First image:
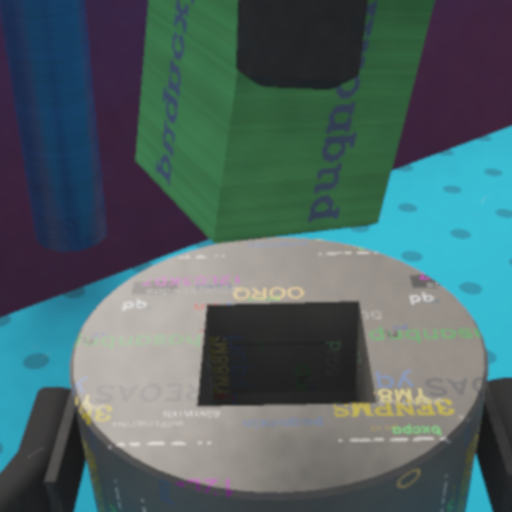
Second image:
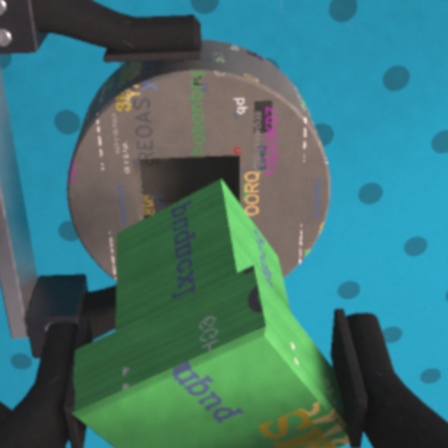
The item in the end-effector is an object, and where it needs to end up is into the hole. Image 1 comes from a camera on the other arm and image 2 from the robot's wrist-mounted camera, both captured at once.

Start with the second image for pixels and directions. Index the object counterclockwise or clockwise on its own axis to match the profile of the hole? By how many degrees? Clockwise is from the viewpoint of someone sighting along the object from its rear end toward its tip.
Clockwise, 29.1 degrees

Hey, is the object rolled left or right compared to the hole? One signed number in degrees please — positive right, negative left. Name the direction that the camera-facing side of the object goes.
-29.1

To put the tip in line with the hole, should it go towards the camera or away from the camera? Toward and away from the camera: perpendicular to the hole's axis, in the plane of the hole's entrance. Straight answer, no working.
Away

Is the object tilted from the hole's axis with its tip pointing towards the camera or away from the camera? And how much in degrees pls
Towards, 10.4 degrees

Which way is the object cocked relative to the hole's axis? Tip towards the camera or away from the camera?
Towards

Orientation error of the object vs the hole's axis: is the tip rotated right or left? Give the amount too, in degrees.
Left, 3.6 degrees

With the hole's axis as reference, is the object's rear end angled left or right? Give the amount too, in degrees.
Right, 3.6 degrees

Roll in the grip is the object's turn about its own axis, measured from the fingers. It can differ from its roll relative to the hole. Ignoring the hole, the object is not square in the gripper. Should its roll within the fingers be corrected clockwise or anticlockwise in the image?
Clockwise

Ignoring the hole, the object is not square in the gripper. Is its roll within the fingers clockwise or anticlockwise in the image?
Anticlockwise
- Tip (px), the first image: [252, 195]
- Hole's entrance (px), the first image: [284, 349]
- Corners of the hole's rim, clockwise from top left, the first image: [206, 304], [359, 300], [376, 403], [196, 406]
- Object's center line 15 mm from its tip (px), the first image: [267, 106]
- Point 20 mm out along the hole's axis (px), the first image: [282, 254]
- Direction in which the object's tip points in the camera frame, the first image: [-0.15, 0.85, 0.51]
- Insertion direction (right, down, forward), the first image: [0.04, 0.82, 0.57]
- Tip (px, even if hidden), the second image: [198, 243]
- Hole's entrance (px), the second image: [188, 204]
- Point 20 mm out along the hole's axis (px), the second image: [188, 239]
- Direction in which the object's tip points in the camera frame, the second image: [-0.07, -0.66, 0.75]
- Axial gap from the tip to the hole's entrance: 29.8 mm
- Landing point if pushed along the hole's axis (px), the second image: [197, 189]
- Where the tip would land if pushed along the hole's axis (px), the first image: [258, 340]
